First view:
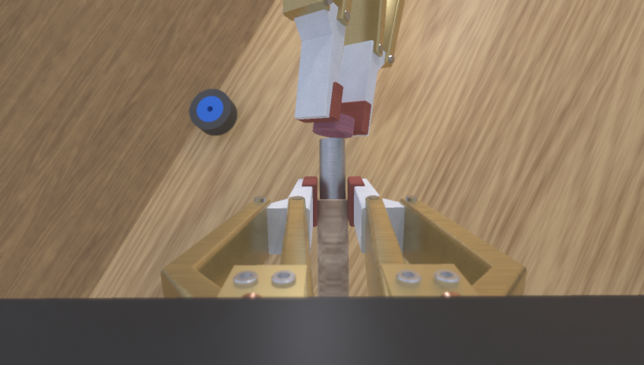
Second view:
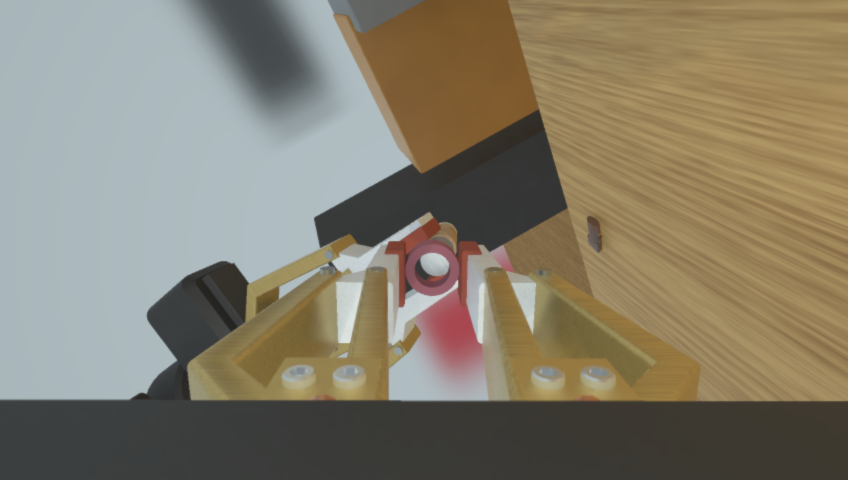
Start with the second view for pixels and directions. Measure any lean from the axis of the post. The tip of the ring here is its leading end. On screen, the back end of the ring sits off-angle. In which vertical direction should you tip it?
Up

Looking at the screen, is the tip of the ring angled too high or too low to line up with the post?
Too high

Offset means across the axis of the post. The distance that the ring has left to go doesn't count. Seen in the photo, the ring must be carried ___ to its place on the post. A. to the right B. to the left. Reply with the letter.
A

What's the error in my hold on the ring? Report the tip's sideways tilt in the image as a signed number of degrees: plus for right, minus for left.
-4°

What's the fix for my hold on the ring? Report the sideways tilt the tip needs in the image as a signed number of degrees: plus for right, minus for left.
4°

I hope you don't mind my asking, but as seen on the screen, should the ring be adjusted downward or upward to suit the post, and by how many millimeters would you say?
Upward, 2 mm
